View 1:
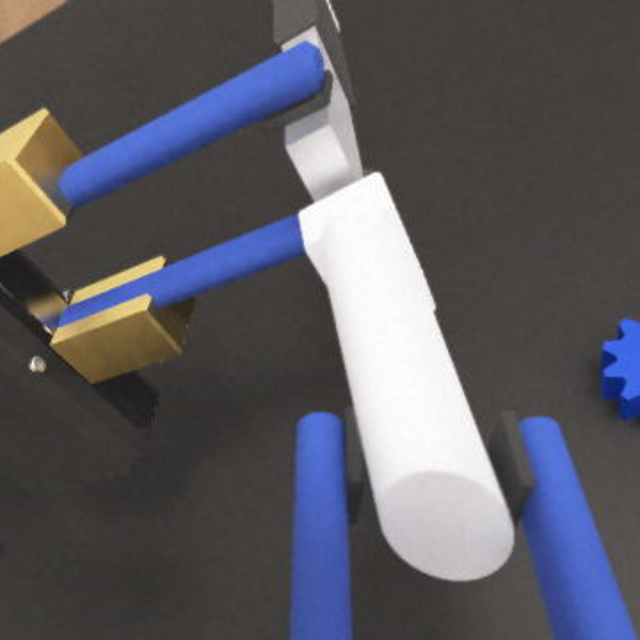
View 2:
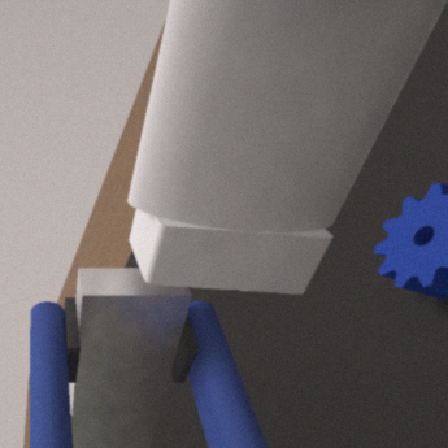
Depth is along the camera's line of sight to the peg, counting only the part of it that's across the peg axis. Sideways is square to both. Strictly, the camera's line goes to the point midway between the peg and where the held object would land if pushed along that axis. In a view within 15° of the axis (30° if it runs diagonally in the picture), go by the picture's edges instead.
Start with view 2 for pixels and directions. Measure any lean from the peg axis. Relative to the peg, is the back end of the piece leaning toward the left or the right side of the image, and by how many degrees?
Toward the right side, 3 degrees
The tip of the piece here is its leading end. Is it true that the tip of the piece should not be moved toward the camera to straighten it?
Yes
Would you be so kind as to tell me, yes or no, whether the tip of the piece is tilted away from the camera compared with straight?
No
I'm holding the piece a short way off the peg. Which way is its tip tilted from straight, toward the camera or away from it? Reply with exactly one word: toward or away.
toward
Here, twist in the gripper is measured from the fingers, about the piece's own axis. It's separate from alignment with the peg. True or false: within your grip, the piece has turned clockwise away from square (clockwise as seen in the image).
False
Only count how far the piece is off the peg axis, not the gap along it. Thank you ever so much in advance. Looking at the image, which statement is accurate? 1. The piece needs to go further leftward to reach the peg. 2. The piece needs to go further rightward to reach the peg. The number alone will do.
1
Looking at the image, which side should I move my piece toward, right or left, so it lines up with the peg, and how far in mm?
Left, 13.8 mm
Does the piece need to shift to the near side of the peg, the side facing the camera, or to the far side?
near
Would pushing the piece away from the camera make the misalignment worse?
Yes
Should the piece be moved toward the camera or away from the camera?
toward the camera
